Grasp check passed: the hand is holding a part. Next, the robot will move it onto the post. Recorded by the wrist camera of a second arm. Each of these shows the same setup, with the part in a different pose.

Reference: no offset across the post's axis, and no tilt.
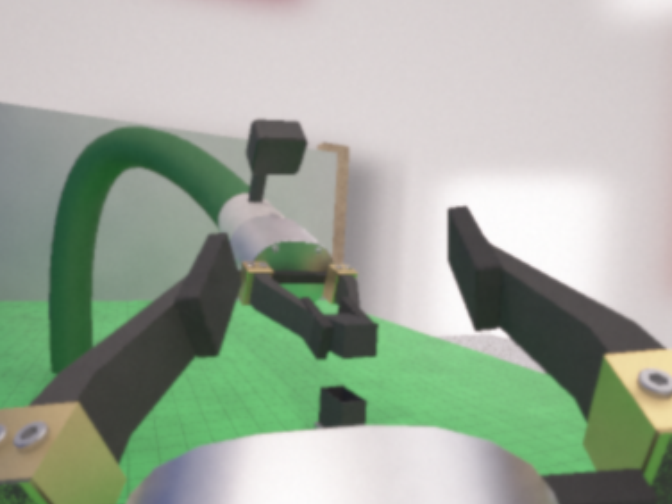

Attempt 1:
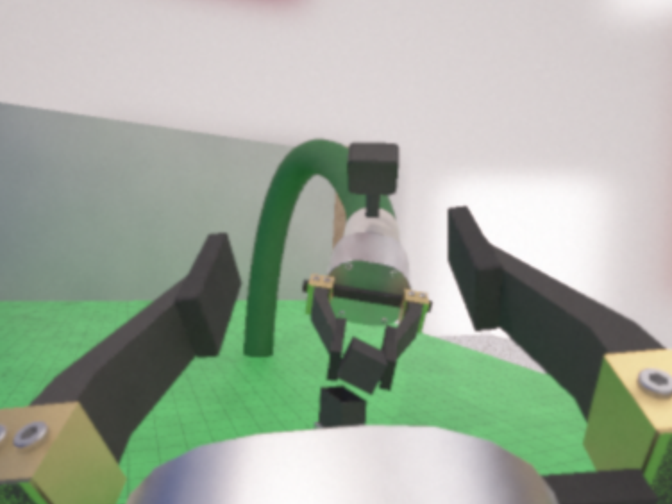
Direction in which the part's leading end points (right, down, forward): [-0.44, 0.90, 0.04]

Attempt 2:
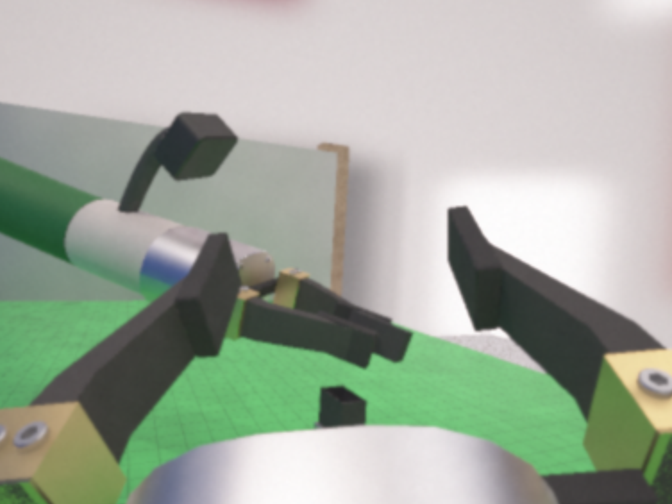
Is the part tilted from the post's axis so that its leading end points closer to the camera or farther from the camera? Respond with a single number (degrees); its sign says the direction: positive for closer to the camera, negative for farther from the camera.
+4
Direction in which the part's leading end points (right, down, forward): [-0.36, 0.93, -0.02]

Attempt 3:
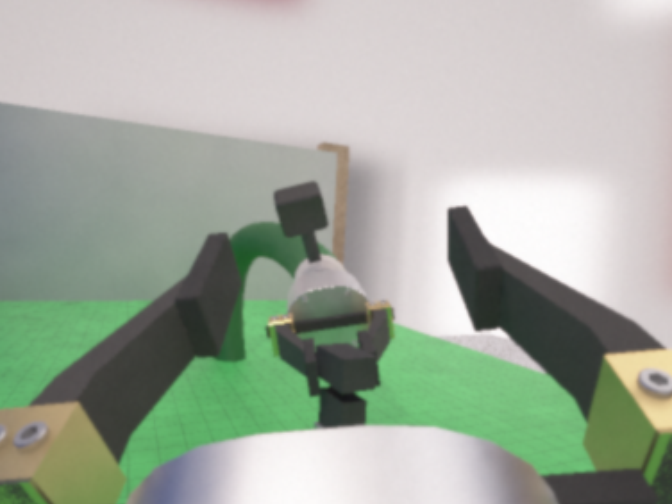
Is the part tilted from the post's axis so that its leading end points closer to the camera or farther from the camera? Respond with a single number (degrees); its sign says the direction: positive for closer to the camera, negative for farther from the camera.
0
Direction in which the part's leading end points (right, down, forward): [-0.05, 1.00, 0.04]

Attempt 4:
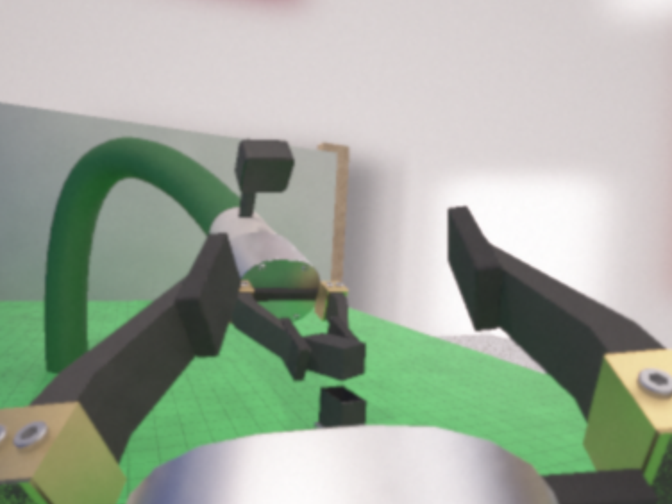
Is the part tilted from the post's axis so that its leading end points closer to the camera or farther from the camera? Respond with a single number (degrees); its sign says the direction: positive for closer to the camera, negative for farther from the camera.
-1
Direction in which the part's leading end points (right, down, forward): [-0.05, 1.00, 0.05]

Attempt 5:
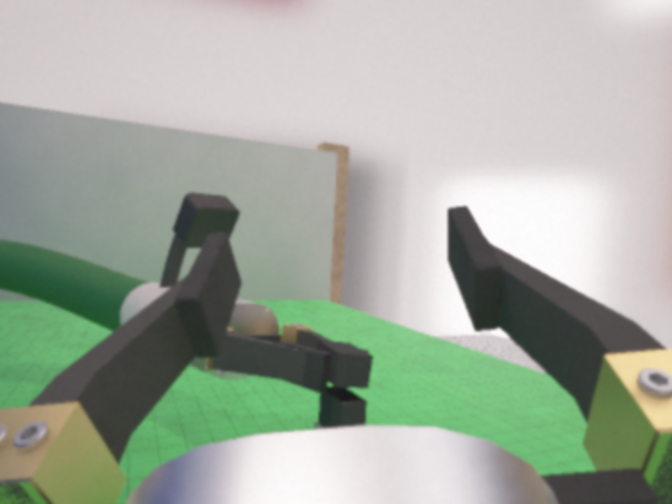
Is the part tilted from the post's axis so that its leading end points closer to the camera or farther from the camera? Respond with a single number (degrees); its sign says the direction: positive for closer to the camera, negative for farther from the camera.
+3
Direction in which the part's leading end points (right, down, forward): [-0.16, 0.99, -0.01]
